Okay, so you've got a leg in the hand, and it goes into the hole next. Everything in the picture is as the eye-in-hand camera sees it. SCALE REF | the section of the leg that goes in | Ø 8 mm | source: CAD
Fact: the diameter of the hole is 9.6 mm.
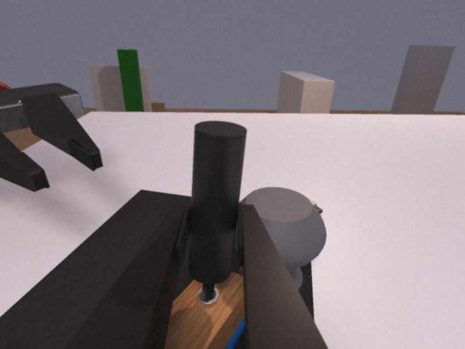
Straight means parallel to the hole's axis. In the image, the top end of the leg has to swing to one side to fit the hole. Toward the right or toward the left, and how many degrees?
Toward the left, 4°

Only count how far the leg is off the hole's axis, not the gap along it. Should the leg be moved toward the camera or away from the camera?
toward the camera

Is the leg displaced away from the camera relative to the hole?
Yes
